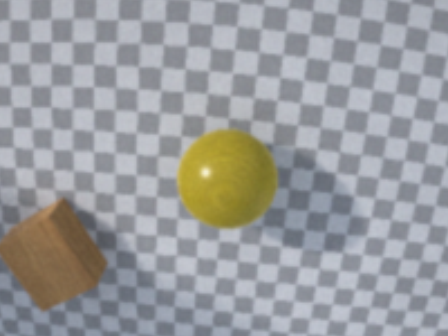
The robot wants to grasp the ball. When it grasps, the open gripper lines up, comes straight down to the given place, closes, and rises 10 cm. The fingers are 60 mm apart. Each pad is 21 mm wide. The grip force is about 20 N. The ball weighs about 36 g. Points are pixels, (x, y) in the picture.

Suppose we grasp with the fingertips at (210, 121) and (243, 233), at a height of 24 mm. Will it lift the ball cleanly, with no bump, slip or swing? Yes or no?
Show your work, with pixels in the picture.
Way in: clear.
The fingers overlap it by 24 mm from their tips.
Width at the pads: 48 mm
Once gripped, the pads press on it head-on.
Weight: about 36 g
Center of mass: (227, 179), 1 mm horizontally from the middle of where it's gripped
The pads can hold that.
Answer: Yes
